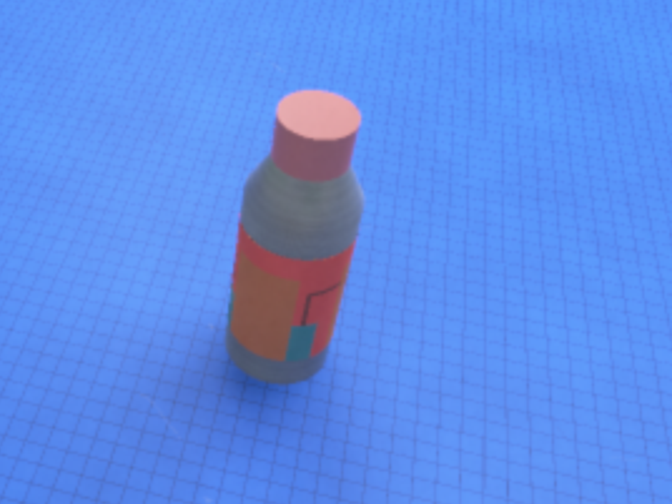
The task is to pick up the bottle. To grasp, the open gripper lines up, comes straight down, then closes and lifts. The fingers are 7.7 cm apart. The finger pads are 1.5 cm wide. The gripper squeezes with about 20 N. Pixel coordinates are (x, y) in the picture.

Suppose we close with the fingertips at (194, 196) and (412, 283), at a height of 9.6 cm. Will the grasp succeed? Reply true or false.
false
